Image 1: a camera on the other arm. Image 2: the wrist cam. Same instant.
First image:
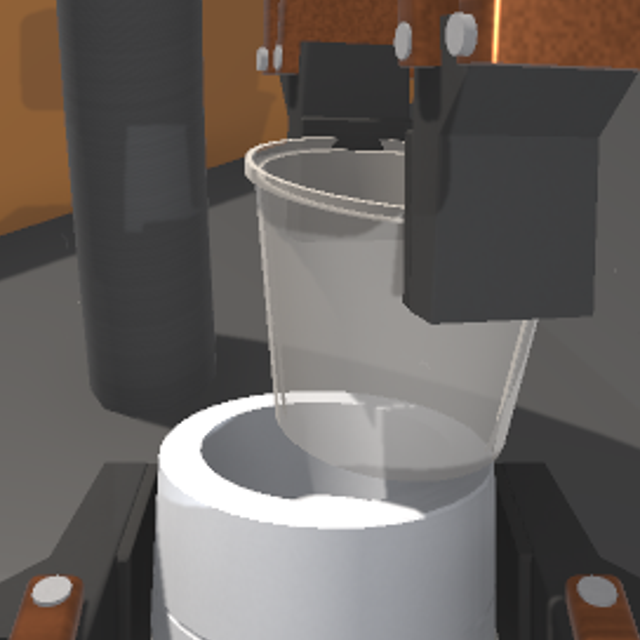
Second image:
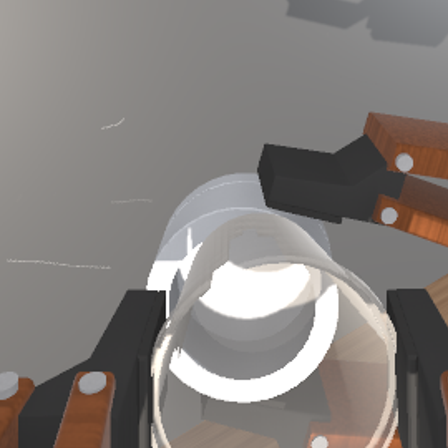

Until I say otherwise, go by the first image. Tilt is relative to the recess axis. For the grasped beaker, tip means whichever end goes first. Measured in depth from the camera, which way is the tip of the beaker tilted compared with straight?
Away from the camera

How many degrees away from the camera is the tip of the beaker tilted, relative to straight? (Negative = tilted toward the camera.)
7°

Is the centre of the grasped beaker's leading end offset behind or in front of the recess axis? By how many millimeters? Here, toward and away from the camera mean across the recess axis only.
In front, 1.0 mm

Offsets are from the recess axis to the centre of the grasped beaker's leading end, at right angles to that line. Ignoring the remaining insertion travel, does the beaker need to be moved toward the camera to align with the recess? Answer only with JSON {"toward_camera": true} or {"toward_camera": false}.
{"toward_camera": false}

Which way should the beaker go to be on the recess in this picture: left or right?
left

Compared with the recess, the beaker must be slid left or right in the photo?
Left

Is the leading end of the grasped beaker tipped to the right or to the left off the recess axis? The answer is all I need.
Left

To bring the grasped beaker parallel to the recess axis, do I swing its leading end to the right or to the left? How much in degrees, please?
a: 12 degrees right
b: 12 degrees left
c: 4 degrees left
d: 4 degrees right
d
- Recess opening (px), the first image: (326, 445)
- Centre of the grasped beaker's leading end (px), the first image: (388, 416)
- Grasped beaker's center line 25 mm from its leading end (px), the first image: (402, 255)
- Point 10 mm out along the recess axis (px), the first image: (328, 377)
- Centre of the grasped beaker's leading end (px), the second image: (256, 283)
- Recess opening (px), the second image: (241, 305)
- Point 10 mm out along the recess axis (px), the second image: (239, 329)
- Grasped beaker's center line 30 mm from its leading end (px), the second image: (272, 360)
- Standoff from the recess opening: 4.9 mm
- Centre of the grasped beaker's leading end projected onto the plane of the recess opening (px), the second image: (257, 272)
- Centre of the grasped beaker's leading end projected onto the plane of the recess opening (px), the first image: (388, 450)

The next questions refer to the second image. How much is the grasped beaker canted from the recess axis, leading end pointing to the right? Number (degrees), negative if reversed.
-8

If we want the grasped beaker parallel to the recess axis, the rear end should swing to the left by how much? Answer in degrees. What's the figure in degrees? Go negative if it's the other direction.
8
